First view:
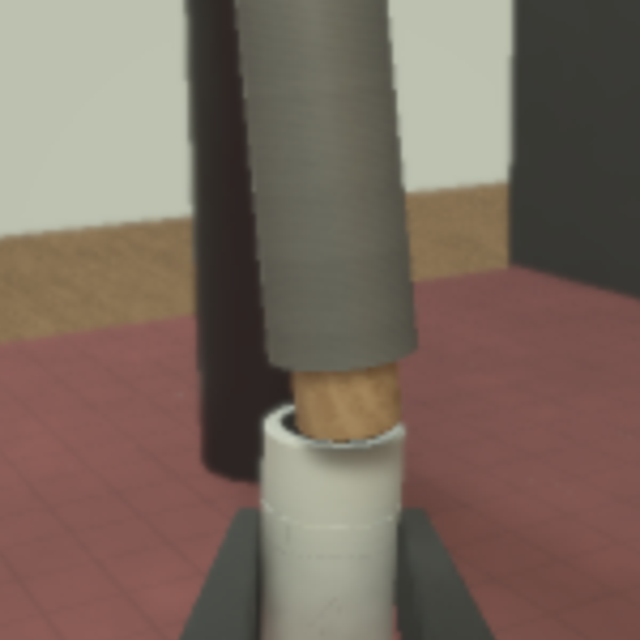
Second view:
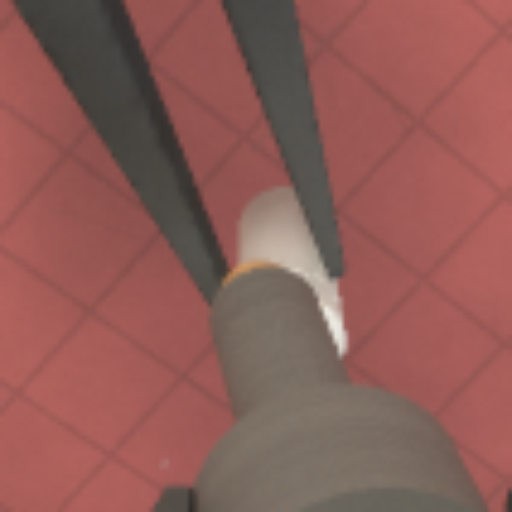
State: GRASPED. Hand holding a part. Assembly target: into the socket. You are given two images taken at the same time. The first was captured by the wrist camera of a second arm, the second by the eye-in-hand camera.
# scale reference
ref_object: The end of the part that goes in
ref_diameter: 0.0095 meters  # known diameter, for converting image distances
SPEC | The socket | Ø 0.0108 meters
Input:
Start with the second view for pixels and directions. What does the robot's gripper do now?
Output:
Swing the part's rear end 7.7° left, pivoting on its tip. Move the part 4.0 mm right and 9.0 mm to the far side. Then guide it straight in.
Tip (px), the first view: [349, 424]
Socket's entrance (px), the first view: [334, 423]
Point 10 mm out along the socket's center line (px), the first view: [338, 324]
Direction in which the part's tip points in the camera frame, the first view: [0.09, 0.98, 0.20]
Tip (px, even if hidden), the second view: [257, 294]
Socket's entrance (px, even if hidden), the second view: [291, 345]
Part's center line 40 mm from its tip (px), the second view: [314, 464]
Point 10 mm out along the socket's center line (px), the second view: [293, 382]
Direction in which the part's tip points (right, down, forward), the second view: [-0.19, -0.39, 0.90]
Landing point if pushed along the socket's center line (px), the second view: [257, 282]
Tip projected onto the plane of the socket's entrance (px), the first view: [348, 460]
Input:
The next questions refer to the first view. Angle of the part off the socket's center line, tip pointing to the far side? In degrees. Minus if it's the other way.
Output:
-2.4
